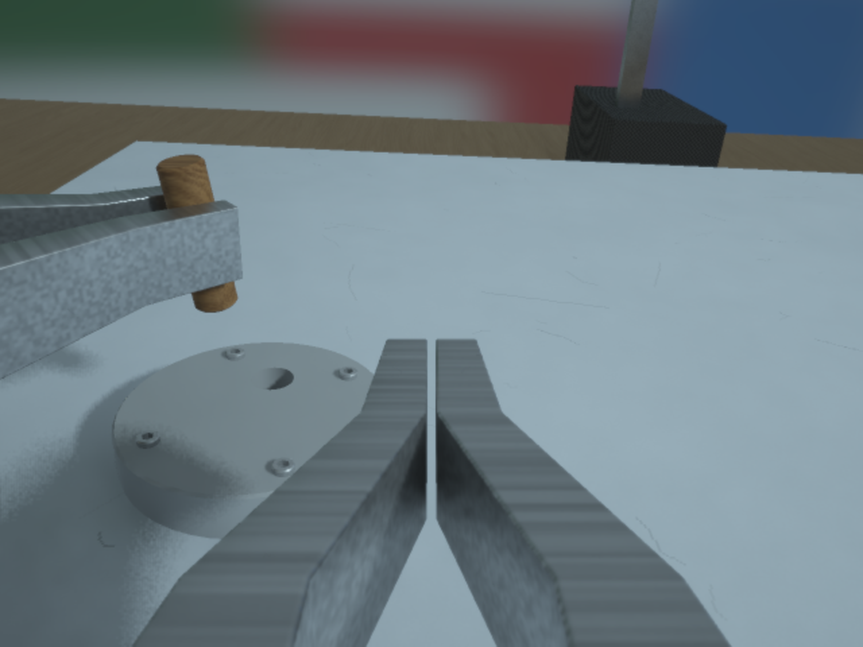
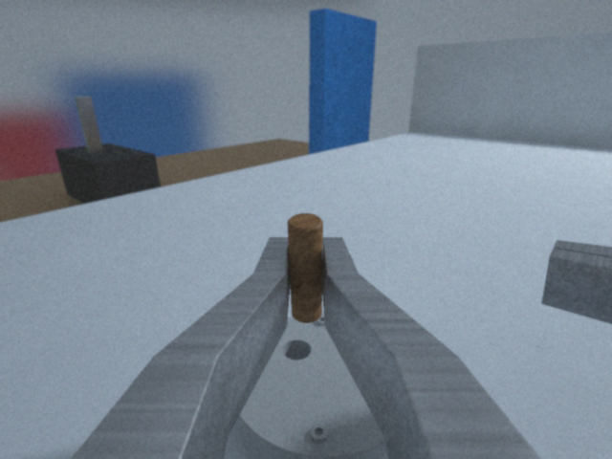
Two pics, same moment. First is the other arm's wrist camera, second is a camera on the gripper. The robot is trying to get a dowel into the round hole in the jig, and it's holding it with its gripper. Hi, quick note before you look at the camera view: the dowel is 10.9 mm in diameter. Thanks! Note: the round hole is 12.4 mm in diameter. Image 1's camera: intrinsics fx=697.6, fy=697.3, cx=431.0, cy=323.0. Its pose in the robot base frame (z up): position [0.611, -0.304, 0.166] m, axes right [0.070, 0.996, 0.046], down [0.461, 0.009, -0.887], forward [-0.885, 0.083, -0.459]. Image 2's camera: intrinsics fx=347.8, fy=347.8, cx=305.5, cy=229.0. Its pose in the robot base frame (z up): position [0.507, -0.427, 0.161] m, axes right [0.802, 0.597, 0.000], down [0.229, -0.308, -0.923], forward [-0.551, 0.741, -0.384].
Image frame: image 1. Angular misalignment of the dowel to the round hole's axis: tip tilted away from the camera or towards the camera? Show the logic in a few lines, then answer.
Tip at (216, 303)
30 mm back along its center line: (188, 192)
If it were straight, that would be at (204, 189)
The difference has a component of 1.6 px towards the camera
At about 1.24 px/mm, that's 1.6 / 1.24 = 1.3 mm
Its upper end leans asin(1.3 / 30) = 2° that way, so its tip points away from the camera
Final answer: Away

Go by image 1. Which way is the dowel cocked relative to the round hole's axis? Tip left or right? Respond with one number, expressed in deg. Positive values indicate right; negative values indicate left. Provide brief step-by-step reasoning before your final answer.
Tip at (216, 303)
30 mm back along its center line: (188, 192)
If it were straight, that would be at (204, 189)
The difference has a component of 16.9 px left
At about 4.46 px/mm, that's 16.9 / 4.46 = 3.8 mm
Its upper end leans asin(3.8 / 30) = 7° that way, so its tip points right
Final answer: 7

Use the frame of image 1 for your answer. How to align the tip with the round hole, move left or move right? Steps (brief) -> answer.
Tip at (216, 303), round hole at (272, 378)
Gap along the axis ≈ 30.8 mm
Pushed straight in, it lands at (227, 403)
Its miss has a component of 47.0 px left
Scale that way ≈ 3.62 px/mm
Offset = 47.0 / 3.62 = 13.0 mm
Final answer: Right

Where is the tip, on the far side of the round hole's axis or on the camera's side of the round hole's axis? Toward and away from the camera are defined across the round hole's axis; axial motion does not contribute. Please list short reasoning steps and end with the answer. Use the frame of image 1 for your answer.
Image 1: tip at (216, 303), round hole at (272, 378)
Image 2: tip at (306, 313), round hole at (296, 349)
Let g be the gap along the axis, d the offset away from image 1's camera, and s the offset to the right in image 1
s ≈ -13.0 mm
In image 1 it looks 20.3 mm out along the axis: 0.85 g + 0.52 d + 0.02 s = 20.3
In image 2 it looks 3.6 mm across the axis (right is positive): -0.89 d + 0.46 s = 3.6
Solving: g = 30.8 mm, d = -10.8 mm
Final answer: Camera's side
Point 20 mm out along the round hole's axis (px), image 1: (268, 318)
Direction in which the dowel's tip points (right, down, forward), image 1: [0.06, 0.85, 0.52]
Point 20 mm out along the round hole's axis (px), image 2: (296, 311)
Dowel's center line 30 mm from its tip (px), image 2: (305, 241)
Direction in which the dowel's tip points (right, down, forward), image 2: [0.01, 0.86, 0.50]
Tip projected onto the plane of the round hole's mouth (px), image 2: (306, 379)

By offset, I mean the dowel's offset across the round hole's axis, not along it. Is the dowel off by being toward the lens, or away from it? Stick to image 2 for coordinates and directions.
Toward the lens, 16.4 mm.

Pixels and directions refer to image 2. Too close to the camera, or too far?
Too close.
